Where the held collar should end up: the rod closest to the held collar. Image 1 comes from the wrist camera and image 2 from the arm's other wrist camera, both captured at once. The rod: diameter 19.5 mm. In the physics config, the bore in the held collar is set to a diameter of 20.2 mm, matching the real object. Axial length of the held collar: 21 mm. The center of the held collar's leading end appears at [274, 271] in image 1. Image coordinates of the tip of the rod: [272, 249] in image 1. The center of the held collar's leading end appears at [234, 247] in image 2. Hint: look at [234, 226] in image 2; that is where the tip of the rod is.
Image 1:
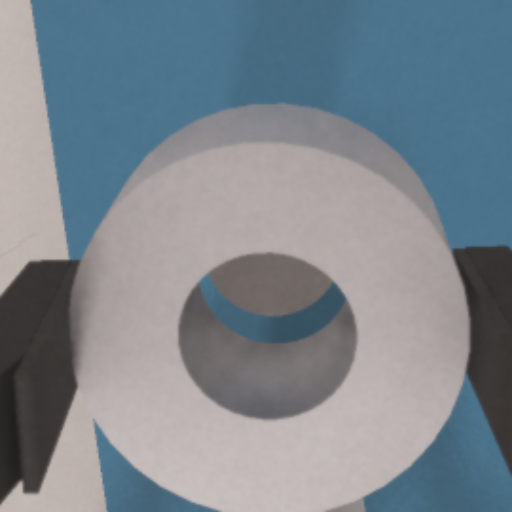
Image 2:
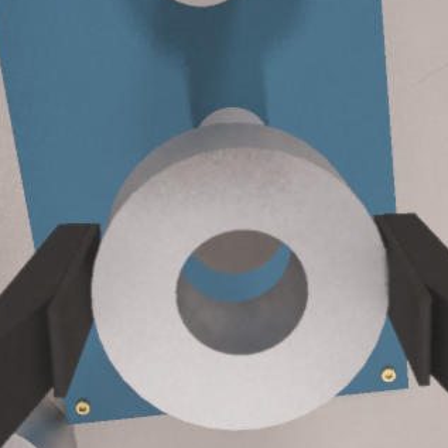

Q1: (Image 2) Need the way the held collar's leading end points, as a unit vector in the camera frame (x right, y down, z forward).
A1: [-0.06, -0.18, 0.98]
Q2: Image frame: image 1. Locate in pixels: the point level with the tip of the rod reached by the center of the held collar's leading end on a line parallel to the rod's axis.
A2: [273, 249]
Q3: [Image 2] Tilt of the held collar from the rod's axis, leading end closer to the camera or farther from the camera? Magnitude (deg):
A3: Farther, 3 deg
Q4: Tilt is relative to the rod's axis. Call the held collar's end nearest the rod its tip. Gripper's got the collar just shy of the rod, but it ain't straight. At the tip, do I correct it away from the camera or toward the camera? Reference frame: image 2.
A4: Toward
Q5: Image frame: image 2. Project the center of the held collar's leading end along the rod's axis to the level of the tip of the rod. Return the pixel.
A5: [233, 226]
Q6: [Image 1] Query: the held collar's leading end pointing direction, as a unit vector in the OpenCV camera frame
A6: [0.04, -0.23, 0.97]
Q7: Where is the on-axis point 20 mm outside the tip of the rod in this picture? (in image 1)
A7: [274, 294]
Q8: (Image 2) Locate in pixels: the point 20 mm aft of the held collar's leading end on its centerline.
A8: [241, 291]
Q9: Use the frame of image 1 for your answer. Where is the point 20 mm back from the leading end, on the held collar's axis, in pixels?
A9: [267, 334]
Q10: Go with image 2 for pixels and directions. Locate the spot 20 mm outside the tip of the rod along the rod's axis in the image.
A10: [235, 269]
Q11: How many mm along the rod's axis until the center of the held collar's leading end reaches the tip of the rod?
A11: 10.6 mm
